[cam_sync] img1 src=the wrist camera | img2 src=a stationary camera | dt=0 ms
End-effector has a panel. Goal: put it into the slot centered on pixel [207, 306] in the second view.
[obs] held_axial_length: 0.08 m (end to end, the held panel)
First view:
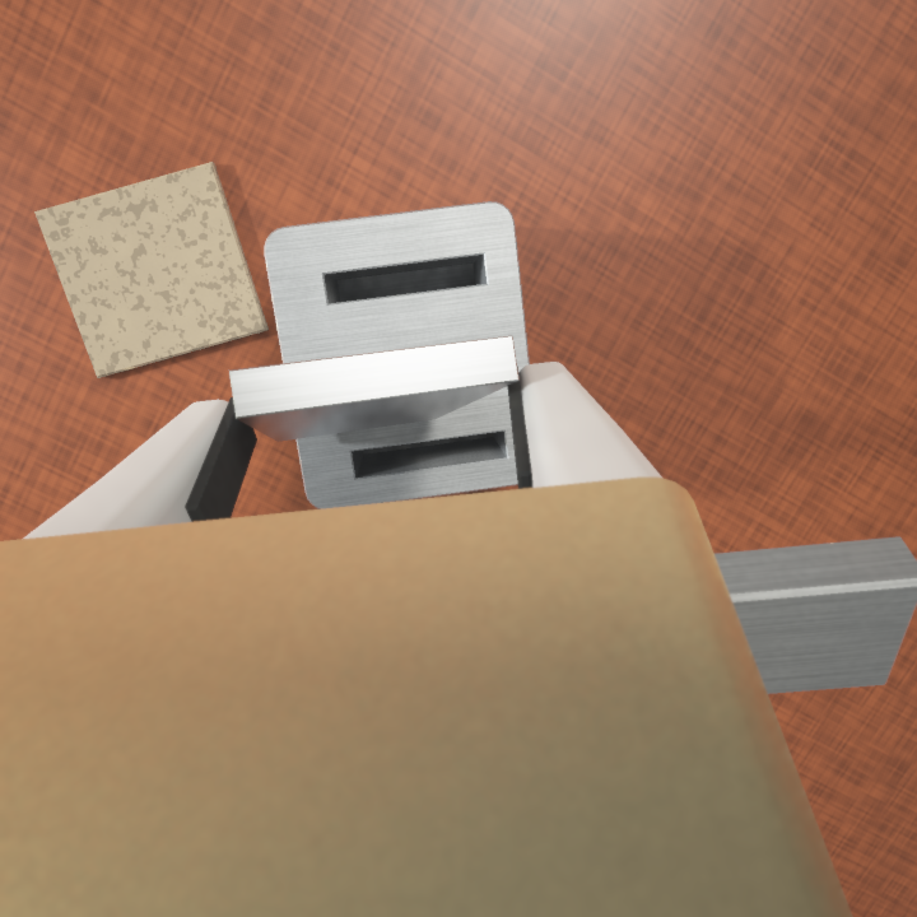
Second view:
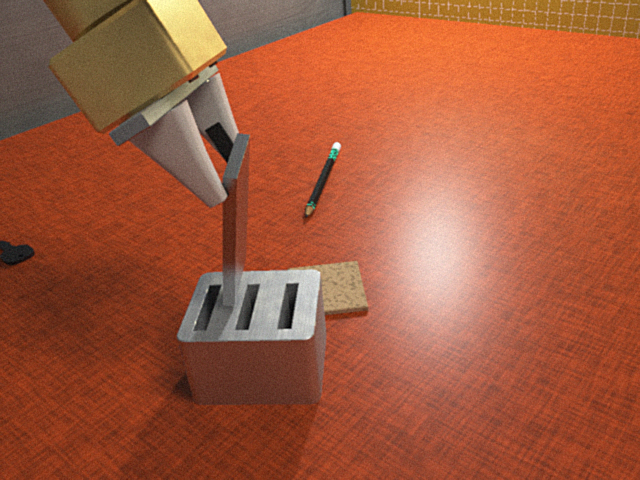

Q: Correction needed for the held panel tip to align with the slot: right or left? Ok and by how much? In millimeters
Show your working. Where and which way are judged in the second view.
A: Tip at (234, 281), slot at (207, 306)
Gap along the axis ≈ 4.2 mm
Pushed straight in, it lands at (236, 287)
Its miss has a component of 31.6 px right
Scale that way ≈ 1.92 px/mm
Offset = 31.6 / 1.92 = 16.5 mm
So: left, 16.5 mm
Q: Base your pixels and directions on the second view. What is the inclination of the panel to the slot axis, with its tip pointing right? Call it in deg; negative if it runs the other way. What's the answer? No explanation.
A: -8
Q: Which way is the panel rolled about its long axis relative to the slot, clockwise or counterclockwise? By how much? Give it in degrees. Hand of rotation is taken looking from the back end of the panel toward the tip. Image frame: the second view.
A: 0°
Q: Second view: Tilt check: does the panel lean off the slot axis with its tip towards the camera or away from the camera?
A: away
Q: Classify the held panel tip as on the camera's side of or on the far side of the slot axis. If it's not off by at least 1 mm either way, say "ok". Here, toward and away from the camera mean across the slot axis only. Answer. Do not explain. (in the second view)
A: far side
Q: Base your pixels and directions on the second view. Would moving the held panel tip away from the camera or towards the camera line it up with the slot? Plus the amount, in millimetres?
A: towards, 11.6 mm
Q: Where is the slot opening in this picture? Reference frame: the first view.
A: (429, 454)
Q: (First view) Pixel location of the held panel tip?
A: (355, 417)
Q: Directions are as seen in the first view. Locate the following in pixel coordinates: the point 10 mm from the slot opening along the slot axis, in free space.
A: (430, 462)
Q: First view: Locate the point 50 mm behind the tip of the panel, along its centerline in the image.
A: (366, 397)
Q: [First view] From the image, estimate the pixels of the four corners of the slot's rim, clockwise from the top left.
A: (351, 451), (504, 431), (507, 458), (355, 478)
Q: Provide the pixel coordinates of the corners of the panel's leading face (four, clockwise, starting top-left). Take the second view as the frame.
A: (235, 257), (246, 258), (234, 306), (222, 305)
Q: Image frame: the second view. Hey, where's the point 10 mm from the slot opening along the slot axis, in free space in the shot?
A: (204, 291)
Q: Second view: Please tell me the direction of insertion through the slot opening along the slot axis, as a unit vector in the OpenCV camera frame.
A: [0.08, 0.85, 0.52]
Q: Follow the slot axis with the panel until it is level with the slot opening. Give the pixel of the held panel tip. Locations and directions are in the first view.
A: (356, 415)
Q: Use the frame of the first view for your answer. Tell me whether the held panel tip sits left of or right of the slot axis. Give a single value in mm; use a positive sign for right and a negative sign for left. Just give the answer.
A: -17.5
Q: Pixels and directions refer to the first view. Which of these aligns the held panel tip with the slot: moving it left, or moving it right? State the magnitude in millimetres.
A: right, 17.5 mm
